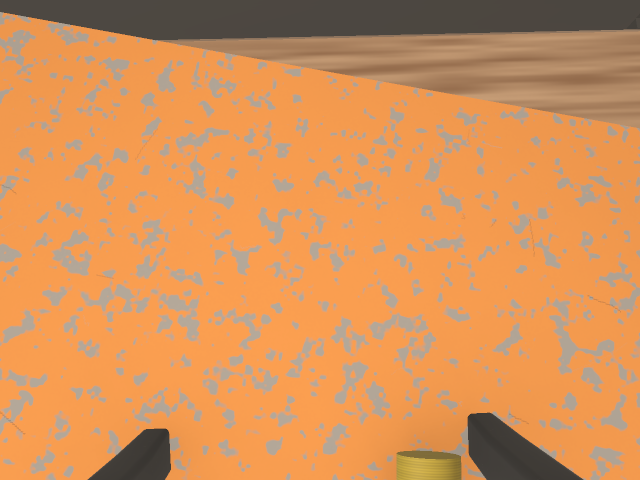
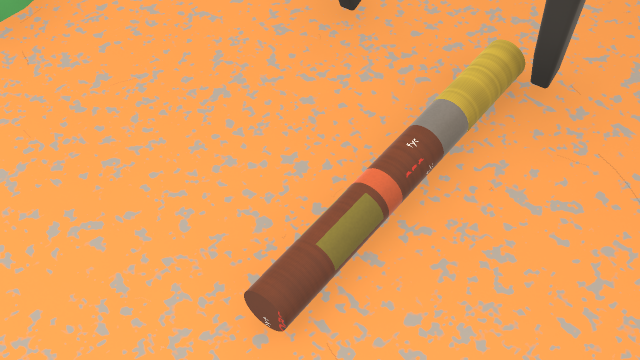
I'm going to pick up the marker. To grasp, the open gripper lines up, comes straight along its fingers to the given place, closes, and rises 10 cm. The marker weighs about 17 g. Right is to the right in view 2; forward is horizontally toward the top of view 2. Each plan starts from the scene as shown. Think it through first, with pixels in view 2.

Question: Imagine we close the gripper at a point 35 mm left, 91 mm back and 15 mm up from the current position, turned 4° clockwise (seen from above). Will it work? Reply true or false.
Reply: Open fingertips: [268, 131] and [474, 248]
Their height above the table: 20 mm
Way in: clear.
Between the pads: nothing. They close 3 mm short of it.
Answer: false

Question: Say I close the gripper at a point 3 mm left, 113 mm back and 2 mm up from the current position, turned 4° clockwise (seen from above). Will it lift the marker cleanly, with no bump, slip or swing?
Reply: Open fingertips: [368, 208] and [591, 337]
Their height above the table: 7 mm
Way in: a finger hits the marker at [350, 205].
Answer: No
